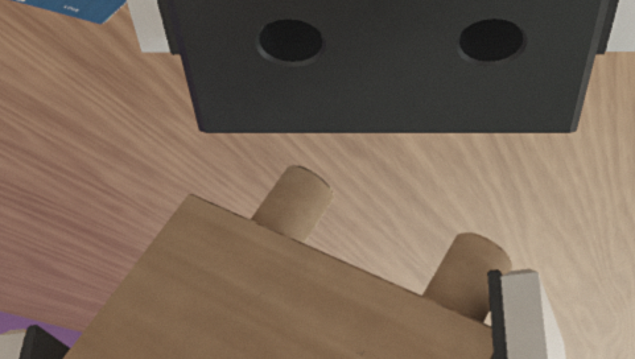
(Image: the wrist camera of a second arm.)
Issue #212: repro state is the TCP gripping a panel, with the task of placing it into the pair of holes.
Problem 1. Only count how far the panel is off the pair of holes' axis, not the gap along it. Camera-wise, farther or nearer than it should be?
Farther
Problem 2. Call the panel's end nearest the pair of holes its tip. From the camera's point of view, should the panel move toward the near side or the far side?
Toward the near side.
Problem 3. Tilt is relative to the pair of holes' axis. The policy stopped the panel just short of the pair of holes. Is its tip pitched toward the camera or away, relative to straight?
Its tip is pitched toward the camera.
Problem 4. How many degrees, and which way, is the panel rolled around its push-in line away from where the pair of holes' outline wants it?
16° counterclockwise.
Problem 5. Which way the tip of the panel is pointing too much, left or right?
It points too much to the right.
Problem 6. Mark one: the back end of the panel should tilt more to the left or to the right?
right
